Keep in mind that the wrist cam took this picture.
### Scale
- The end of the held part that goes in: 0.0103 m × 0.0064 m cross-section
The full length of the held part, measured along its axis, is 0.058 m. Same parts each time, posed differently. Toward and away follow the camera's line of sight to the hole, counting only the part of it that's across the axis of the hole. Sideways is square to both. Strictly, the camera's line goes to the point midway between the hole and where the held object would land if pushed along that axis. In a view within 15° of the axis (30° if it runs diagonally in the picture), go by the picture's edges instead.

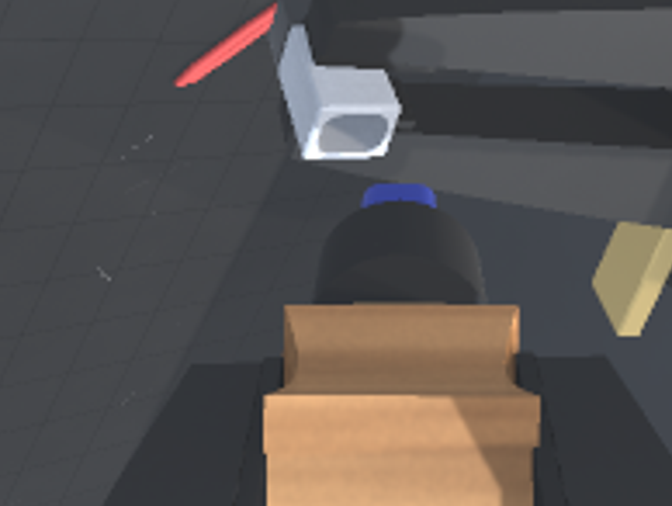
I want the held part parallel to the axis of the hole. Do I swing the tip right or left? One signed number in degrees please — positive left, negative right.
10

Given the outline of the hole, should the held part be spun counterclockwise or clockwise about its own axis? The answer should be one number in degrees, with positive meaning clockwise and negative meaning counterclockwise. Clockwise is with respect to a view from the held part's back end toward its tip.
12

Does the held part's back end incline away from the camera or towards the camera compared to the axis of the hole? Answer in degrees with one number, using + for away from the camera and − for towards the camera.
-31

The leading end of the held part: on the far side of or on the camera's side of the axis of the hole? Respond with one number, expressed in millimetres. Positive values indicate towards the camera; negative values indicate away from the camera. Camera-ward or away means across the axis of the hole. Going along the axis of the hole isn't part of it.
-2.8

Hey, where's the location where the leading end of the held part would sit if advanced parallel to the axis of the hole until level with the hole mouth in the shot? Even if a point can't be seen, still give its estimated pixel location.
[373, 138]

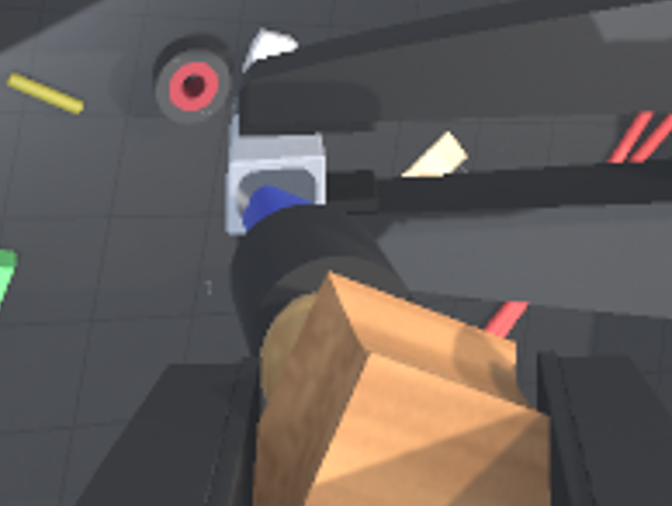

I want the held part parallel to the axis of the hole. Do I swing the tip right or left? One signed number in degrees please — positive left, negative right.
-11

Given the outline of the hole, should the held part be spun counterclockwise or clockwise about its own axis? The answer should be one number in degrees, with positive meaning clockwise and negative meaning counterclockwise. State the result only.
-28

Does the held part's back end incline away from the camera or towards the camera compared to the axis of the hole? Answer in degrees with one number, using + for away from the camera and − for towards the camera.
1

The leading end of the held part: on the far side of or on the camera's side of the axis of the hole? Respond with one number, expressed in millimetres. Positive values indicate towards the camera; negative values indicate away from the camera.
-1.5

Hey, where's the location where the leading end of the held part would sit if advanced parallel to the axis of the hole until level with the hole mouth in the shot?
[277, 207]

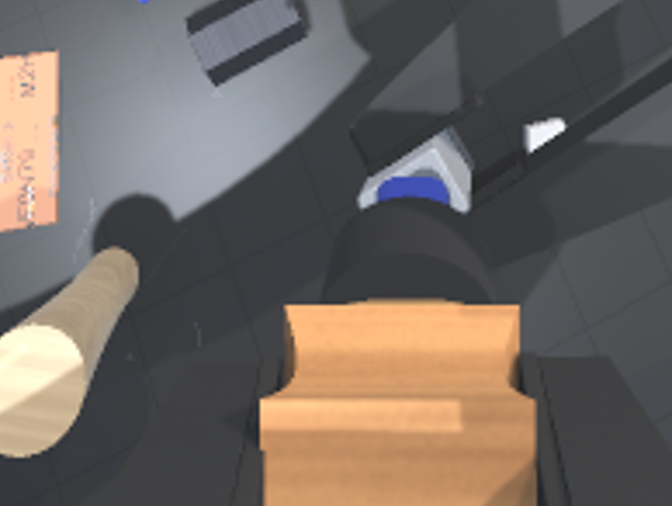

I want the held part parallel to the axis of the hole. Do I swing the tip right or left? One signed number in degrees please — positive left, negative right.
-7

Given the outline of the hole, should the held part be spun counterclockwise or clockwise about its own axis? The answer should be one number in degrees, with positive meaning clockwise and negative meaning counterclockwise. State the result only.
-32

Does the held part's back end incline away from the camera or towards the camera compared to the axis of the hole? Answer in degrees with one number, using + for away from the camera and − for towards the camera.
9

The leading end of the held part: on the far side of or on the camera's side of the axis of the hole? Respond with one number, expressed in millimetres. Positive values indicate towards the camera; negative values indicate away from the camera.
1.8

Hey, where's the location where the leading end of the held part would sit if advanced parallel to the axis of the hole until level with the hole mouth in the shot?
[413, 191]

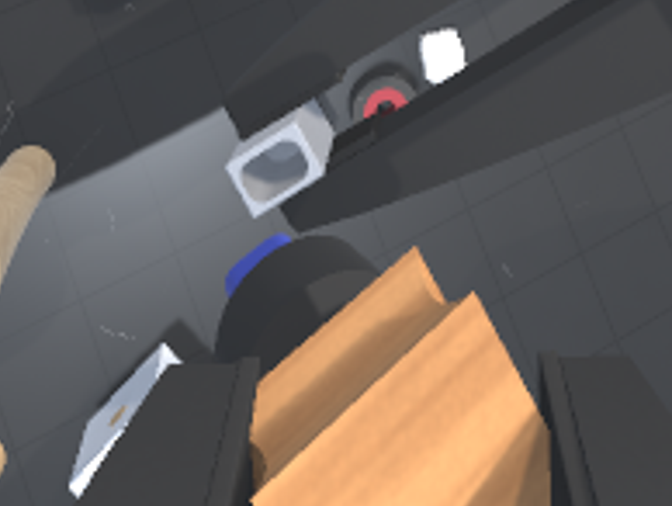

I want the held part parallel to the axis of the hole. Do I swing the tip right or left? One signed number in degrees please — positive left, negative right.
-19

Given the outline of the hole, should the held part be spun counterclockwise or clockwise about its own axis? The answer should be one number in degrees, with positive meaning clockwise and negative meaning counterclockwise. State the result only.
-2

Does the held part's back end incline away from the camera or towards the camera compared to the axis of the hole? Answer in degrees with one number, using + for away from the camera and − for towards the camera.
-16

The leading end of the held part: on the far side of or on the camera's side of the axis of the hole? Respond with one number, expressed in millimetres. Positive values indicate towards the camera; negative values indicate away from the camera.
-2.7

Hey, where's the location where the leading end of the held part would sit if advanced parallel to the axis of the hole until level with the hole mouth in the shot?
[286, 194]

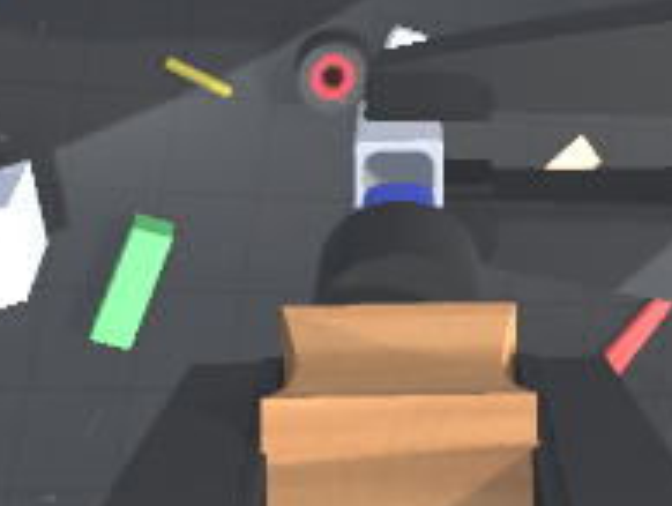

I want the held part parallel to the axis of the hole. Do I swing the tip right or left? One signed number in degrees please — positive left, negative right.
0

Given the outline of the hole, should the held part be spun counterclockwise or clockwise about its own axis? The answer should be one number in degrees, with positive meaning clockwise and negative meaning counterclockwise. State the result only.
0

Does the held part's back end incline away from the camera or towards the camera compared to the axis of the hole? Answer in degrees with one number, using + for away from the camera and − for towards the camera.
0

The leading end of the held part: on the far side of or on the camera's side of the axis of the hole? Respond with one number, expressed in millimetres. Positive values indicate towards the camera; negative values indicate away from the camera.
0.0

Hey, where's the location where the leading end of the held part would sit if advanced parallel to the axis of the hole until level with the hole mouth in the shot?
[398, 175]
